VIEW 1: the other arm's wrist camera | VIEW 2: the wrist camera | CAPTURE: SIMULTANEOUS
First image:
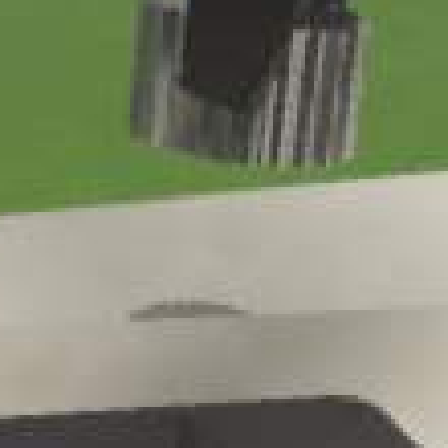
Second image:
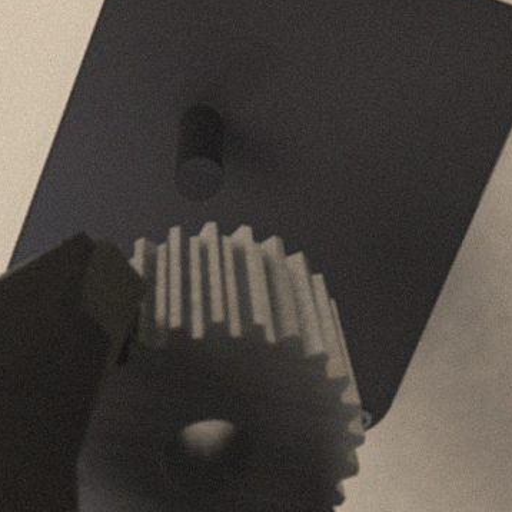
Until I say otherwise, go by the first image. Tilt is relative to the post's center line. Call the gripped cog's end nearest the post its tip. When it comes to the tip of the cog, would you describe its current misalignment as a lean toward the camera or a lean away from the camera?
Toward
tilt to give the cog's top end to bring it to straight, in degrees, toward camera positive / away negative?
+3°
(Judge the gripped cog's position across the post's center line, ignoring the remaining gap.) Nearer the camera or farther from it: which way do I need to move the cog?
Nearer the camera.
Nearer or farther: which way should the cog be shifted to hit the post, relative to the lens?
Nearer
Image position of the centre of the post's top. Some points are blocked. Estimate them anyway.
(205, 414)
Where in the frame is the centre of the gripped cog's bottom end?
(240, 139)
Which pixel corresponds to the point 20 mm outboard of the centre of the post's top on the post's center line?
(218, 286)
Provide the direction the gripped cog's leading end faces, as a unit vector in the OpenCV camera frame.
[-0.14, 0.94, 0.30]
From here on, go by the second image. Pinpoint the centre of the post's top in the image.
(199, 179)
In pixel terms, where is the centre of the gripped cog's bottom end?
(202, 344)
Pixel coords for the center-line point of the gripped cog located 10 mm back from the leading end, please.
(205, 400)
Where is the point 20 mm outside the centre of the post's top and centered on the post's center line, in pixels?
(197, 240)
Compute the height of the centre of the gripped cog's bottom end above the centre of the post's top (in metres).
0.042
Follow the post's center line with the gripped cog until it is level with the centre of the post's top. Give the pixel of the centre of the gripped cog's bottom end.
(204, 192)
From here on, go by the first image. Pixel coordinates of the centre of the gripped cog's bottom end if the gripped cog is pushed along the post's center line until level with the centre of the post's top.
(213, 409)
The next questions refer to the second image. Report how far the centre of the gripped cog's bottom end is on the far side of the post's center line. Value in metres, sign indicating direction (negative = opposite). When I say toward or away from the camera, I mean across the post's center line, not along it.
0.002
